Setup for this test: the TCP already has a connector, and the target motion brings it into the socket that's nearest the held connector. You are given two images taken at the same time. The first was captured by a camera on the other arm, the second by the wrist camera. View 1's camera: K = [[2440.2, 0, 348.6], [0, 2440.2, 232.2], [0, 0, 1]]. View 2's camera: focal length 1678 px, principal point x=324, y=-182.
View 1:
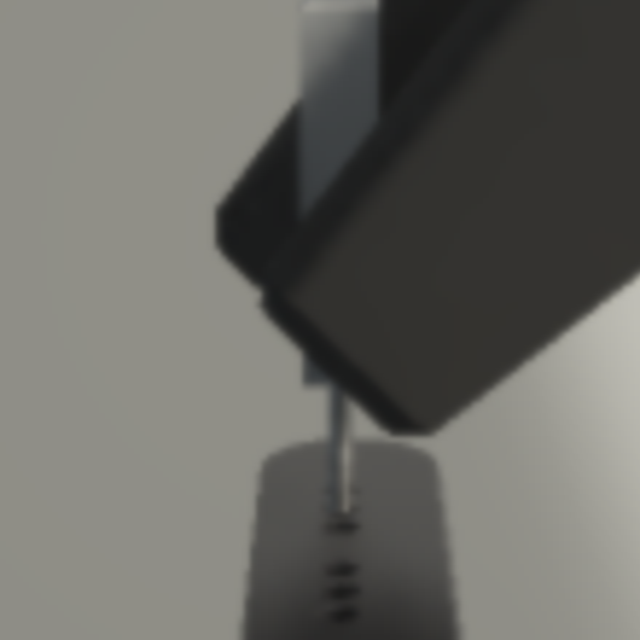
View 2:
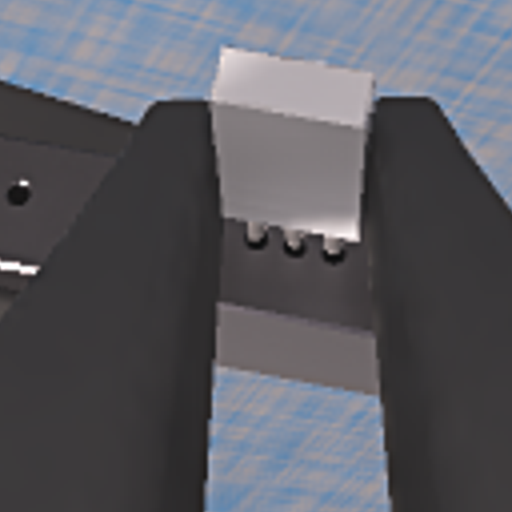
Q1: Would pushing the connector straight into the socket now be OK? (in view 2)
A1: Yes. It's lined up and straight, so guide it straight in.

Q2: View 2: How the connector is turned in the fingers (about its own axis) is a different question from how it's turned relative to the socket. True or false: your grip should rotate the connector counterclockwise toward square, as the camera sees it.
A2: True

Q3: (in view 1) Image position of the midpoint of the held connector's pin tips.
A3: x=340, y=491

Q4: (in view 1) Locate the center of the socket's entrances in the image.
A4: x=339, y=508

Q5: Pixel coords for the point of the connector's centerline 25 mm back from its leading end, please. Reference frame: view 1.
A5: x=340, y=91

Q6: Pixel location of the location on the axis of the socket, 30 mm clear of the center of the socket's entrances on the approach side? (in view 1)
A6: x=339, y=27

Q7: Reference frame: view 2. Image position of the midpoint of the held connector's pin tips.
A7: x=294, y=240

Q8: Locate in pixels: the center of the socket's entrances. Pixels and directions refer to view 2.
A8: x=295, y=244

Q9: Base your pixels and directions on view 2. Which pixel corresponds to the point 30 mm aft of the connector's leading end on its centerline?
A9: x=293, y=89

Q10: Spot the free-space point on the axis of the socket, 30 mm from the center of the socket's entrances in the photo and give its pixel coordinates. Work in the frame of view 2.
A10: x=294, y=96

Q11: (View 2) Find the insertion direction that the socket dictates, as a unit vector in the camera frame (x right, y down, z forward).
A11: [-0.01, 0.57, 0.82]

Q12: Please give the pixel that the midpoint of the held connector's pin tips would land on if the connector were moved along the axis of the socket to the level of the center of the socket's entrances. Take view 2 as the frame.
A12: x=294, y=244

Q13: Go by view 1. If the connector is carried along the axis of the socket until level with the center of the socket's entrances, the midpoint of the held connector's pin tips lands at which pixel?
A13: x=340, y=508
